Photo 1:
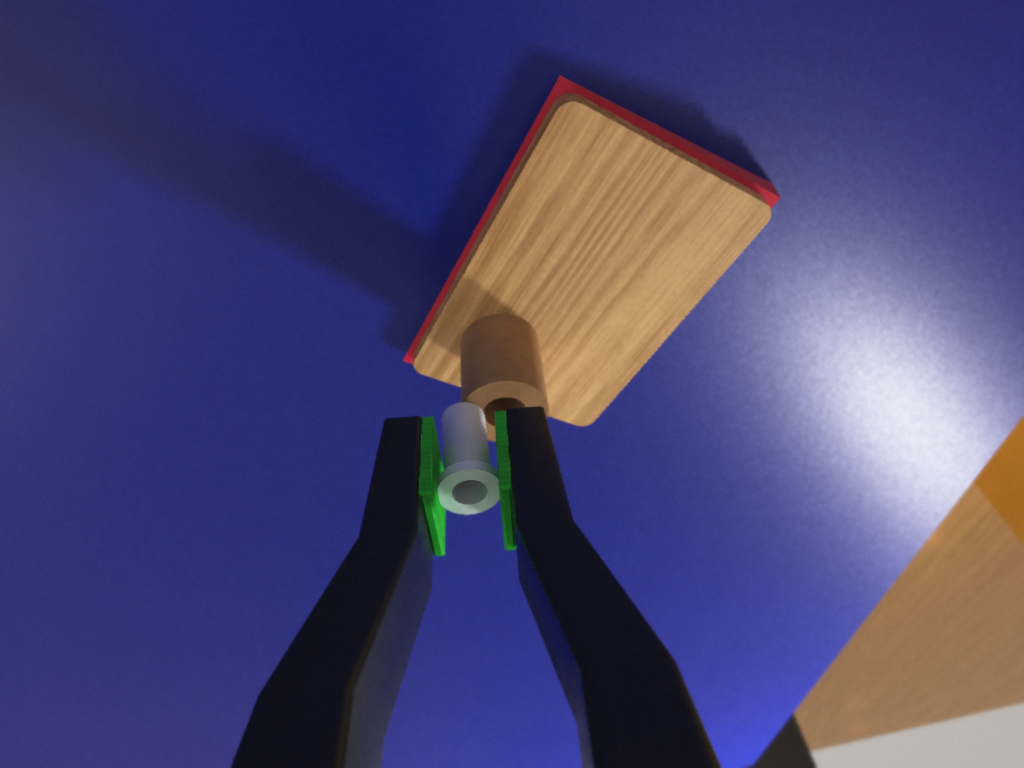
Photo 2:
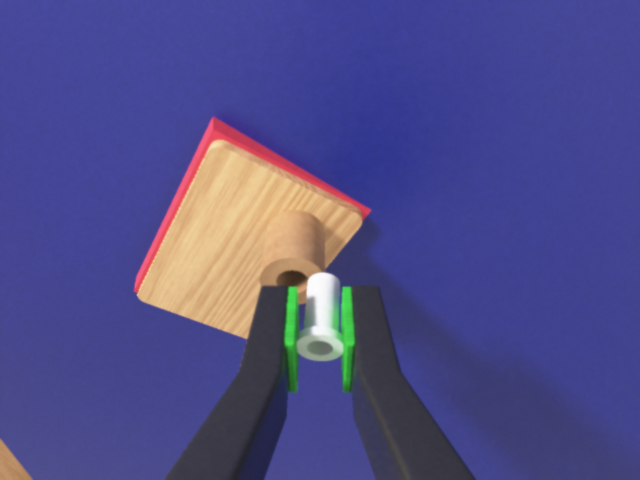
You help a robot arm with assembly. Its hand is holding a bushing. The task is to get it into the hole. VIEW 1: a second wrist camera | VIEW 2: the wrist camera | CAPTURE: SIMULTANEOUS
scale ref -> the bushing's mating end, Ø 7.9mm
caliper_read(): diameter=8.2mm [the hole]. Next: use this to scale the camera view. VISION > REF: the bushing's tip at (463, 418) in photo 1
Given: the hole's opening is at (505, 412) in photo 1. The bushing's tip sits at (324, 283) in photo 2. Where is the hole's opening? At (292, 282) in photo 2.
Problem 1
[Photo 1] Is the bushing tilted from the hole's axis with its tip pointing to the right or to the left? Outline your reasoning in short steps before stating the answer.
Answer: Tip at (463, 418)
10 mm back along its center line: (466, 456)
If it were straight, that would be at (463, 460)
The difference has a component of 3.1 px to the right
At about 5.78 px/mm, that's 3.1 / 5.78 = 0.5 mm
Its rear end leans asin(0.5 / 10) = 3° that way, so its tip points to the left
So: left
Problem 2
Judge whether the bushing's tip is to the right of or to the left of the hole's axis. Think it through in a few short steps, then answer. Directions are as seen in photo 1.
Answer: Tip at (463, 418), hole at (505, 412)
Gap along the axis ≈ 0.6 mm
Pushed straight in, it lands at (463, 416)
Its miss has a component of 42.1 px to the left
Scale that way ≈ 5.39 px/mm
Offset = 42.1 / 5.39 = 7.8 mm
So: left
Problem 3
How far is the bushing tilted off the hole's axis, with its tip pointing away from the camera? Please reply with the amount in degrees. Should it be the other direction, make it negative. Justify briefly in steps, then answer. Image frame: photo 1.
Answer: If it were straight, the bushing would be seen about 47° from end-on
It's seen about 41° from end-on
Its rear end leans 47 - 41 = 6° nearer to the camera, so its tip points further from the camera
So: 6
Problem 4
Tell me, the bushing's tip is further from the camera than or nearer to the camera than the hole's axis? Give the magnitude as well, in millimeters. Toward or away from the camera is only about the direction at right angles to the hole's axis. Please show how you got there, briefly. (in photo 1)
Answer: Photo 1: tip at (463, 418), hole at (505, 412)
Photo 2: tip at (324, 283), hole at (292, 282)
Let g be the gap along the axis, d the offset away from photo 1's camera, and s the offset to the right in photo 1
s ≈ -7.8 mm
In photo 1 it looks 0.5 mm out along the axis: 0.72 g + 0.69 d + 0.03 s = 0.5
In photo 2 it looks -0.1 mm out along the axis: 0.7 g - 0.71 d + 0.03 s = -0.1
Solving: g = 0.6 mm, d = 0.4 mm
So: 0.4 mm further
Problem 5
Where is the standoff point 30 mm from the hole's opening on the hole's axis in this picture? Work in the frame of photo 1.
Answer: (516, 554)
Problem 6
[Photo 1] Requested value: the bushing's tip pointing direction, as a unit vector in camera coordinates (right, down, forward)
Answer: [-0.12, -0.61, 0.78]
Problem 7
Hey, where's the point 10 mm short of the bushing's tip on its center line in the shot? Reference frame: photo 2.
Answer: (321, 316)
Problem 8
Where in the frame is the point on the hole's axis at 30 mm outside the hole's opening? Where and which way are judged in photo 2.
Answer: (285, 389)
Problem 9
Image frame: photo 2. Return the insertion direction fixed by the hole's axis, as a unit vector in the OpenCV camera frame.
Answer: [0.00, -0.63, 0.77]
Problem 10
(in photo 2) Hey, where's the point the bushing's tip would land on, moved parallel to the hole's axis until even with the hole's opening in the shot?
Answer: (324, 282)
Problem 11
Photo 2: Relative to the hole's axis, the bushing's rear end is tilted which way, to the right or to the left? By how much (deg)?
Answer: 3° left
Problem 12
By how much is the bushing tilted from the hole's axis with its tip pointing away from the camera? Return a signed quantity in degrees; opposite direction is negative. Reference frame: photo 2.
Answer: -6
